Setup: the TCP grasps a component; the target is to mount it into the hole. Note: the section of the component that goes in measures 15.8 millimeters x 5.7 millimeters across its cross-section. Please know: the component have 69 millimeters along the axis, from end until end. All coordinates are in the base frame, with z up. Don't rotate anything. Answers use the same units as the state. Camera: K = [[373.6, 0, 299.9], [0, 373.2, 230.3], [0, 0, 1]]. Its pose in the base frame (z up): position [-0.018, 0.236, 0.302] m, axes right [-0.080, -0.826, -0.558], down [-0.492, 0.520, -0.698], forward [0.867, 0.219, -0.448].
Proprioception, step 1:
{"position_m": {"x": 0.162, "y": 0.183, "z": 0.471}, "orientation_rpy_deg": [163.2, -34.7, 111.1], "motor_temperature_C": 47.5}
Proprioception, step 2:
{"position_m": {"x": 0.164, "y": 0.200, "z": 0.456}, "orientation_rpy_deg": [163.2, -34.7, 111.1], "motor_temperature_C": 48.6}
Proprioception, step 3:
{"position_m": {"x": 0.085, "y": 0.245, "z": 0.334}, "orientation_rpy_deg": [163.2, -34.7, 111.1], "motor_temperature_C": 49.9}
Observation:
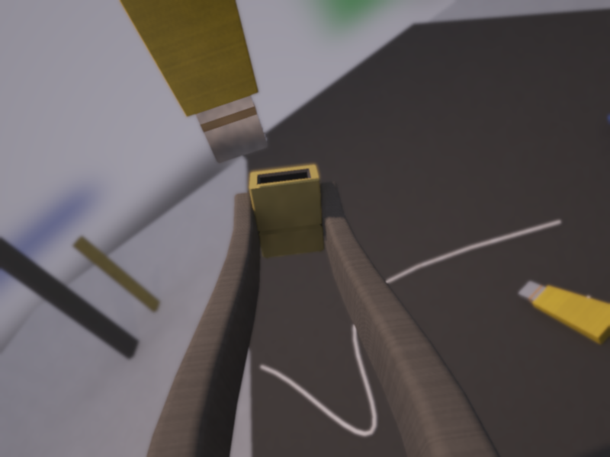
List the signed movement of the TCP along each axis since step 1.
{"x": -0.077, "y": 0.062, "z": -0.137}
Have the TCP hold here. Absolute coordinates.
{"x": 0.085, "y": 0.245, "z": 0.334}
